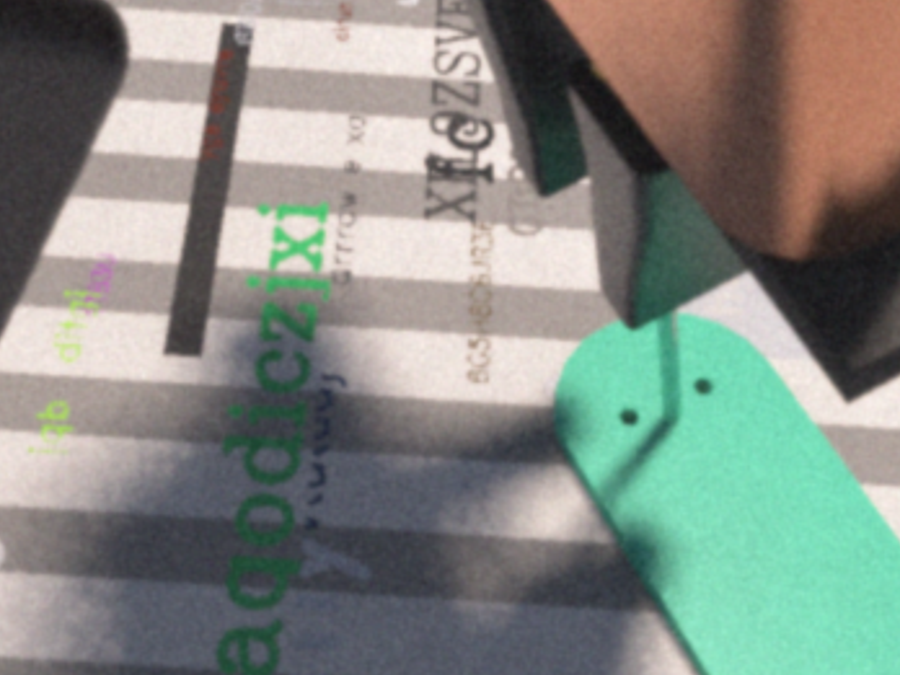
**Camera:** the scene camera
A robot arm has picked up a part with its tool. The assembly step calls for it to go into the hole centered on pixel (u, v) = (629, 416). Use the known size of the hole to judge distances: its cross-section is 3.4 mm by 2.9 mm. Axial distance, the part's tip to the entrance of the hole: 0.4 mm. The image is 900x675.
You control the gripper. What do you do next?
Swing the part's top 8° right and 10° farther from the camera, pivoting on its leading end. Move the part 7 mm left and 2 mm closer to the camera. Then slide it straight in.
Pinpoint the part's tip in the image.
(672, 415)
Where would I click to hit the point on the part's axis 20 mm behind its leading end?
(669, 359)
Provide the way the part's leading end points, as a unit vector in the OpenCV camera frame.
[0.14, 0.55, 0.83]
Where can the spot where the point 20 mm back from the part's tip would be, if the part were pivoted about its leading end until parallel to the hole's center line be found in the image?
(693, 346)
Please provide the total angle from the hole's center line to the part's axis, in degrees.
13
